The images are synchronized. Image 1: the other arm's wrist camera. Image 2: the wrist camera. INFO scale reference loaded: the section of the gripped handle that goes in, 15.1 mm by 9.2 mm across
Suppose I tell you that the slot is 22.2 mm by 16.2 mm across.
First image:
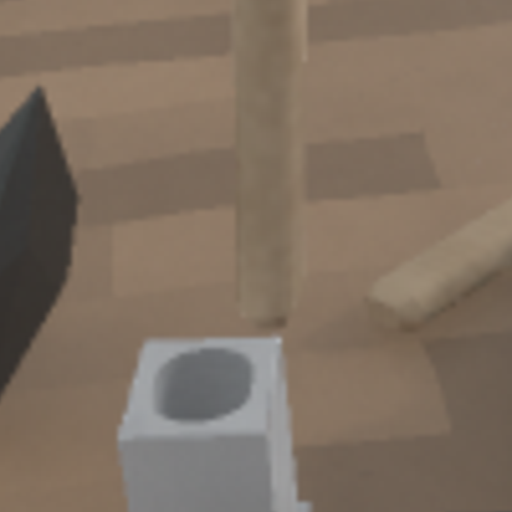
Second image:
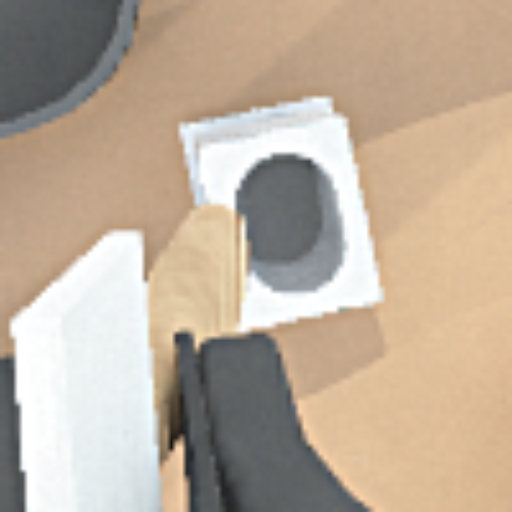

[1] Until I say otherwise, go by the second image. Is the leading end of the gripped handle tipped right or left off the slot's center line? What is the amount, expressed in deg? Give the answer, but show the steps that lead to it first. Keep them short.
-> Leading end at (217, 251)
50 mm back along its center line: (193, 306)
If it were straight, that would be at (234, 307)
The difference has a component of 40.7 px left
At about 8.74 px/mm, that's 40.7 / 8.74 = 4.7 mm
Its tail end leans asin(4.7 / 50) = 5° that way, so its leading end points right
=> 5 deg right
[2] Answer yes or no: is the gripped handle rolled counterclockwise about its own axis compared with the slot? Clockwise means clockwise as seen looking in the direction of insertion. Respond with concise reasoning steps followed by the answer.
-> Across its leading end, its midline runs from (199, 252) to (236, 250)
Matched to the slot, that would run from (199, 255) to (236, 248)
So it's rolled about 7° clockwise
=> no
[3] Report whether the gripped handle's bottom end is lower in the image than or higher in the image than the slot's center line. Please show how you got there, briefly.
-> Leading end at (217, 251), slot at (290, 224)
Gap along the axis ≈ 11.9 mm
Pushed straight in, it lands at (214, 241)
Its miss has a component of 17.8 px down in the image
Scale that way ≈ 6.48 px/mm
Offset = 17.8 / 6.48 = 2.7 mm
=> lower
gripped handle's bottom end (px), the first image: (270, 316)
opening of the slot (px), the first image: (202, 384)
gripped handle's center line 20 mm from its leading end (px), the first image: (270, 202)
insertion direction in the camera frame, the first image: [0.08, 0.87, 0.49]
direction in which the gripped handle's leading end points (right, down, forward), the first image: [-0.01, 0.86, 0.51]
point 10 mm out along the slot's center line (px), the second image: (296, 231)
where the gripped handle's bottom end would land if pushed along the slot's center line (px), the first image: (277, 380)
